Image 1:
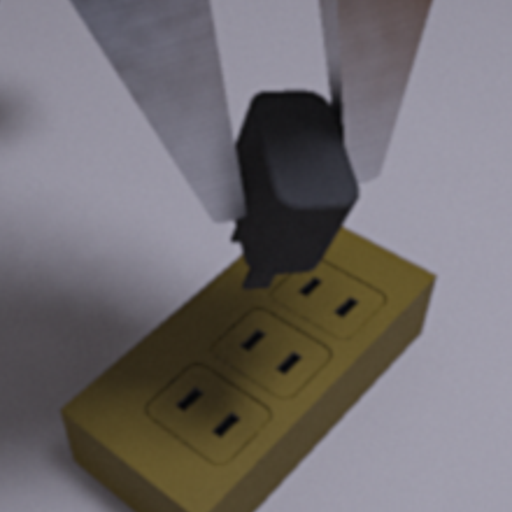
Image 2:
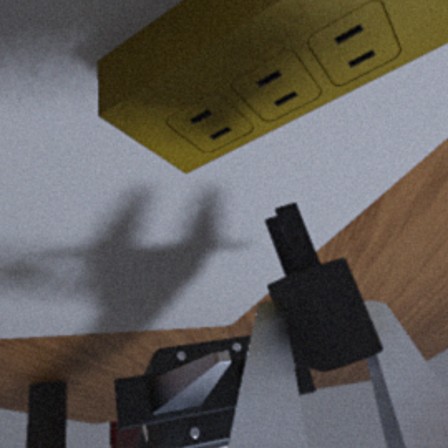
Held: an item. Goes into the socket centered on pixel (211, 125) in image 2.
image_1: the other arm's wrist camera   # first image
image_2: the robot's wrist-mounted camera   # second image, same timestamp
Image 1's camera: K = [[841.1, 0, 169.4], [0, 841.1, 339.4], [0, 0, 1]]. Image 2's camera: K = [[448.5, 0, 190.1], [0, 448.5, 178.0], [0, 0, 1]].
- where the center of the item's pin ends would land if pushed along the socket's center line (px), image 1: (246, 372)
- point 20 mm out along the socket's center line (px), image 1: (205, 365)
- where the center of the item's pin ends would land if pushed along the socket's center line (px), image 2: (250, 103)
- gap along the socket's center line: 42 mm
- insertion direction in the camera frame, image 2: [-0.13, -0.84, 0.53]
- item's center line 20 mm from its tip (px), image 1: (272, 213)
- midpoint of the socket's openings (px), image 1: (207, 411)
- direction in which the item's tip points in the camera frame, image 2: [-0.30, -0.91, 0.29]
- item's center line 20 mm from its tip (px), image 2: (305, 277)
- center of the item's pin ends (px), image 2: (279, 211)
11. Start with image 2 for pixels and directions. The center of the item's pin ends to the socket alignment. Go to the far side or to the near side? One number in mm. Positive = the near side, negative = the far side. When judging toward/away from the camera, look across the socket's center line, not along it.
-7
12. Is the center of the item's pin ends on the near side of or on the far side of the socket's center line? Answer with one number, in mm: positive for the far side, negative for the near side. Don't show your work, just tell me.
-7
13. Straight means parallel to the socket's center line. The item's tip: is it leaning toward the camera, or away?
toward
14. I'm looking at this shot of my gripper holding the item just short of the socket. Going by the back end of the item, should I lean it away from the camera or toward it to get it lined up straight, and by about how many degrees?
Toward the camera, 16°
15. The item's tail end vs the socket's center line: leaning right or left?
right
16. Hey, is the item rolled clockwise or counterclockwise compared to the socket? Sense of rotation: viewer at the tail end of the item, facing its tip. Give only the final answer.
clockwise
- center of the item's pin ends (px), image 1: (248, 263)
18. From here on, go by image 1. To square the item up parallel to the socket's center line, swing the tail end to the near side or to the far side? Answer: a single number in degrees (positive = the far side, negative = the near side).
11
